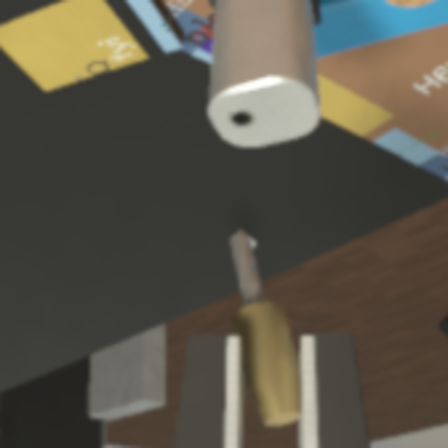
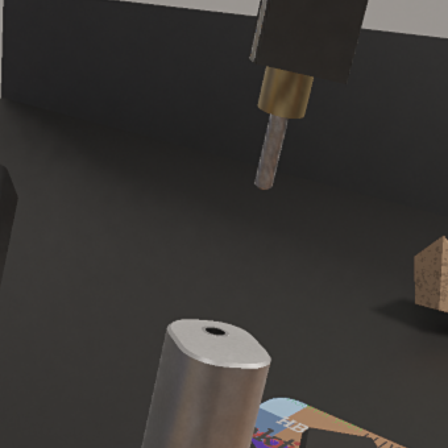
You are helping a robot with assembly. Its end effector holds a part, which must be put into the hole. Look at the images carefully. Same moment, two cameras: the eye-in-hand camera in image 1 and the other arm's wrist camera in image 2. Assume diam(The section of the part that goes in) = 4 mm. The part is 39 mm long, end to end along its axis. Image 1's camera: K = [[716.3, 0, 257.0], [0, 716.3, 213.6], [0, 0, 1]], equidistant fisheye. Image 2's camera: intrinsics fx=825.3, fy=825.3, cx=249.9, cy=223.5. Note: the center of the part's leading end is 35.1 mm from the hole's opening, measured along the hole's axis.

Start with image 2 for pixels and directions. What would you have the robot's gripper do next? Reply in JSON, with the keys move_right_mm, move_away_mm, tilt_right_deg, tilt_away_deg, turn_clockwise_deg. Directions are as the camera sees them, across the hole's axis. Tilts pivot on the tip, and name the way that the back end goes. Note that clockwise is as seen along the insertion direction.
{"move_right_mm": -3.2, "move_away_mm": -0.3, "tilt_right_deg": 0, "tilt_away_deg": 12, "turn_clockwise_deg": 0}
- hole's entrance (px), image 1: (242, 118)
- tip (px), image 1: (239, 236)
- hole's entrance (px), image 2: (215, 331)
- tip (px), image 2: (262, 187)
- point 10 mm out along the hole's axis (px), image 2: (224, 290)
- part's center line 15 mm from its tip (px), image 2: (277, 123)
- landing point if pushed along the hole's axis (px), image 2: (229, 334)
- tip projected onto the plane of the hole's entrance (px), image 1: (241, 109)
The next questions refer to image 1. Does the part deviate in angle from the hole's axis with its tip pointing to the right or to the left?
left
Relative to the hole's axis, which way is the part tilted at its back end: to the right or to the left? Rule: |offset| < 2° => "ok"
right
